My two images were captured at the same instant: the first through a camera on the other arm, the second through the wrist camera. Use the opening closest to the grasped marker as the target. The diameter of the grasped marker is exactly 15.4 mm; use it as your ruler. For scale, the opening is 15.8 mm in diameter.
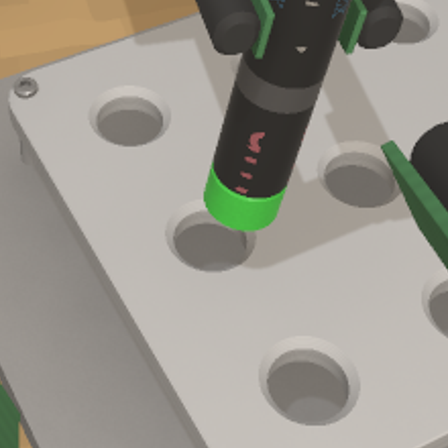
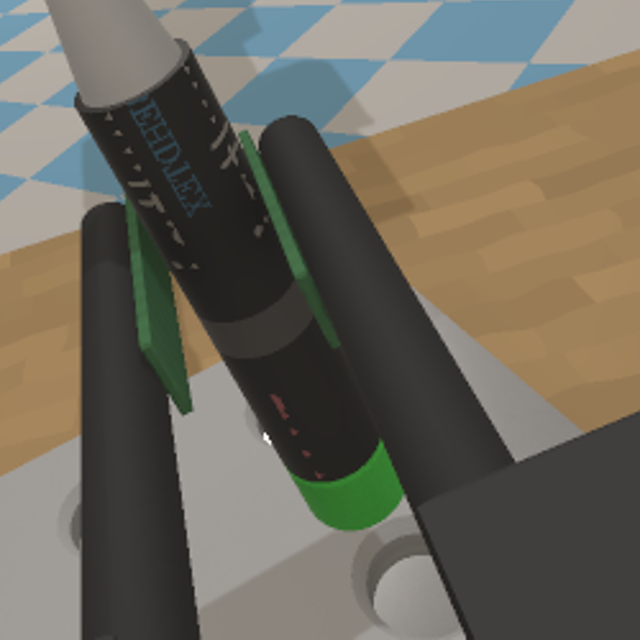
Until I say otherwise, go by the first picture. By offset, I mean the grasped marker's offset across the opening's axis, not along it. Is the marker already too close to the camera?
Yes

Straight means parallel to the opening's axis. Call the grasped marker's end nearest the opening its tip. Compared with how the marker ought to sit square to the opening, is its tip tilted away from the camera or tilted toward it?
Toward it

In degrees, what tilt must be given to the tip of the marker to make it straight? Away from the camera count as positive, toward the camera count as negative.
+4°

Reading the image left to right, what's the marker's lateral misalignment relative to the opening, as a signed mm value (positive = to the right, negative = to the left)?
+5.4 mm

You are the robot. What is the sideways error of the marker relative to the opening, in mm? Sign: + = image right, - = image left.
+5.4 mm

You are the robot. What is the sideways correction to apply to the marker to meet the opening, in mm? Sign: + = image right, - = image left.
-5.4 mm

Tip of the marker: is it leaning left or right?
Left.
